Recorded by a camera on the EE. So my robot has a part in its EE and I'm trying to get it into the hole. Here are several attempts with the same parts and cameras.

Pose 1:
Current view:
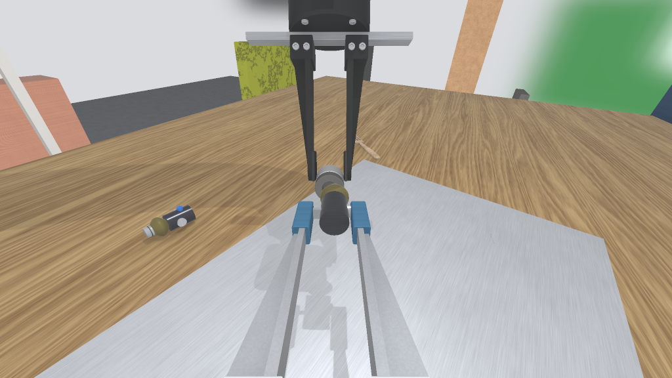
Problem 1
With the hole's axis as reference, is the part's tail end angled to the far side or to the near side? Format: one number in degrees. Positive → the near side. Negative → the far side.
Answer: 0.0
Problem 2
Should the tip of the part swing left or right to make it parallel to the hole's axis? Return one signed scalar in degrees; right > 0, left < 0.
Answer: 0.0
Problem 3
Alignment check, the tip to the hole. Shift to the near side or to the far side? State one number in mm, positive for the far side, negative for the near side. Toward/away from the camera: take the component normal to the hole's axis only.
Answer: +2.9

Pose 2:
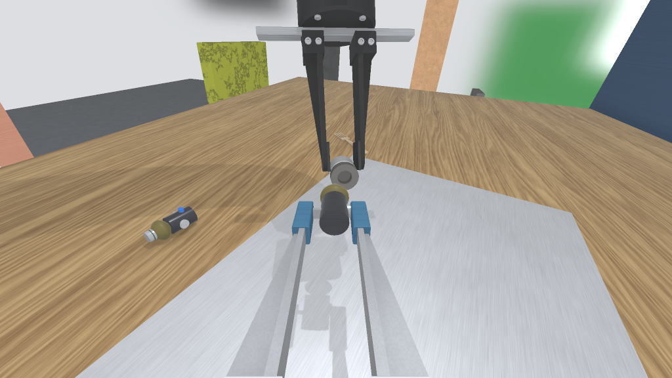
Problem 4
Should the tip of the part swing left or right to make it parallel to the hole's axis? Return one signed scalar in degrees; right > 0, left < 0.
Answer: -7.0

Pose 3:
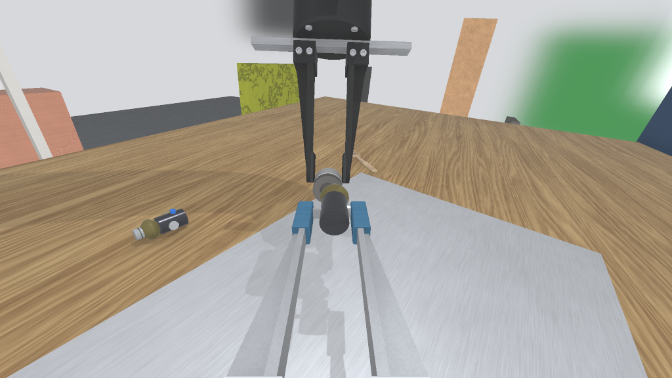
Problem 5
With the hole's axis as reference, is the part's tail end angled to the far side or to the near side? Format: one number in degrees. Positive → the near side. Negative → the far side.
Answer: -4.7
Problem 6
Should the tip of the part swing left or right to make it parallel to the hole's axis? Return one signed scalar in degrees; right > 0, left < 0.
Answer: -0.1
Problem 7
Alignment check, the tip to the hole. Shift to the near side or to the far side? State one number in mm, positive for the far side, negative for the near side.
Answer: +2.8

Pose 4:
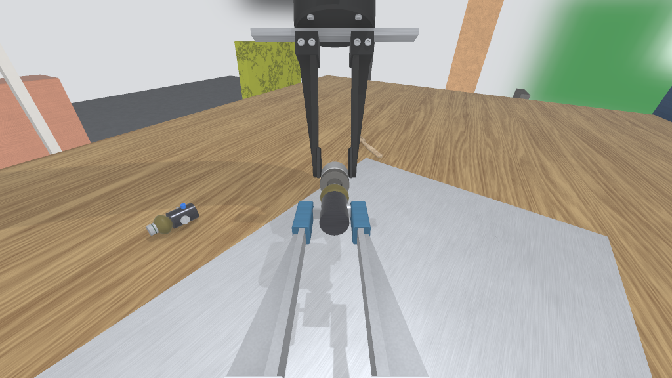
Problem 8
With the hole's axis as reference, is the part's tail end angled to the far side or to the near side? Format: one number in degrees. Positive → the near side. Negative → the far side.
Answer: 0.0
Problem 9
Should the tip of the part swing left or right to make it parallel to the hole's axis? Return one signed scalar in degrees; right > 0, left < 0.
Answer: 0.0
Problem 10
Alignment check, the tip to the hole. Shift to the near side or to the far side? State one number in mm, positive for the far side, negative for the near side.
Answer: 0.0

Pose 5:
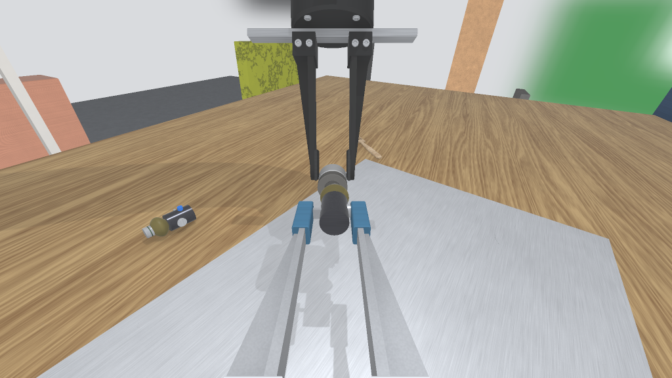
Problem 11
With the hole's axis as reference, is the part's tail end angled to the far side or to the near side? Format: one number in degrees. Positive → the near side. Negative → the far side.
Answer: 0.0
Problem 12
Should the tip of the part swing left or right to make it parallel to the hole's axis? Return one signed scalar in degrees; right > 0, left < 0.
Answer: 0.0
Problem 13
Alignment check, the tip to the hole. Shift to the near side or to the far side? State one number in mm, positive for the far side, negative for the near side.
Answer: +0.8
